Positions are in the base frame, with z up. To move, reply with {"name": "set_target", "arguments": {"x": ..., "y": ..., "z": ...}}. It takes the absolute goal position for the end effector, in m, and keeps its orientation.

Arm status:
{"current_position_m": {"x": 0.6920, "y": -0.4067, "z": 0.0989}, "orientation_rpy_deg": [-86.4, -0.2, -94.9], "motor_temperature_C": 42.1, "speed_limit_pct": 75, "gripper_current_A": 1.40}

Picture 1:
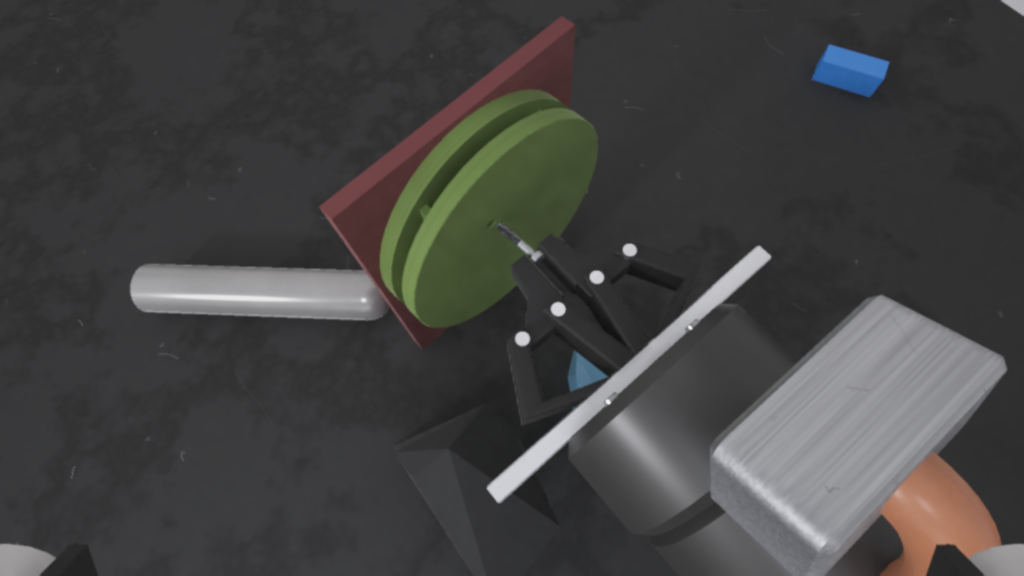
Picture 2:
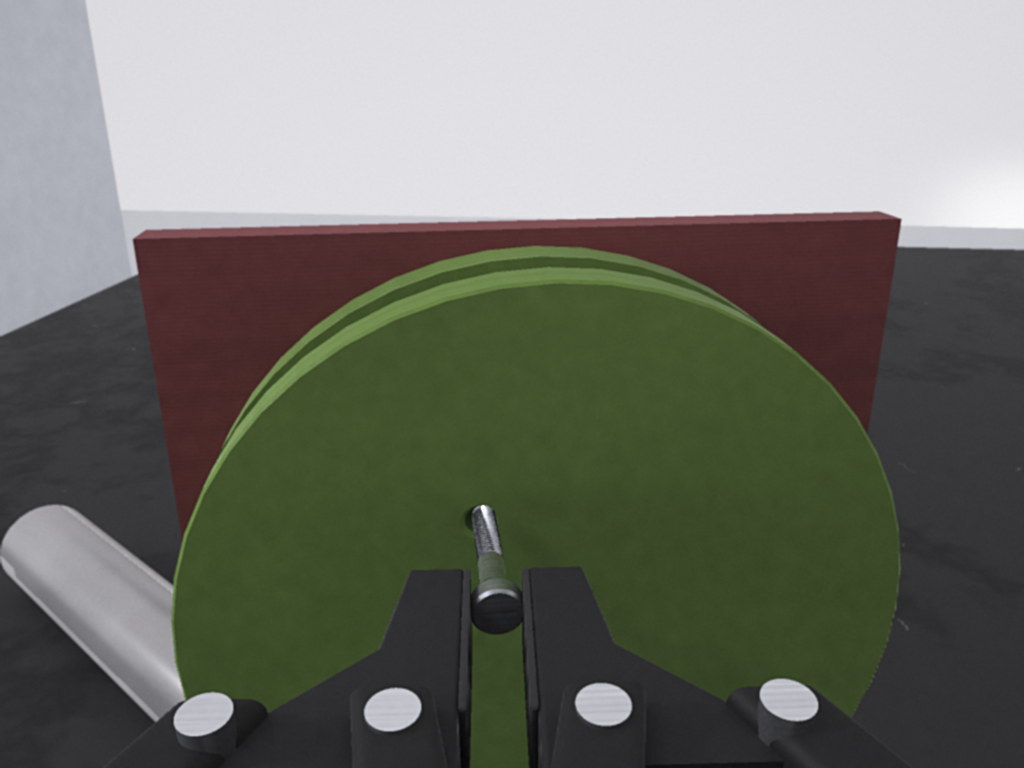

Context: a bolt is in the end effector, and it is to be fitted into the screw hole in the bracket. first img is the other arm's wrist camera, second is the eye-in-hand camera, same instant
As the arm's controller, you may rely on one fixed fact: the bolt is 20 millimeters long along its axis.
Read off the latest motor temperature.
42.1 C
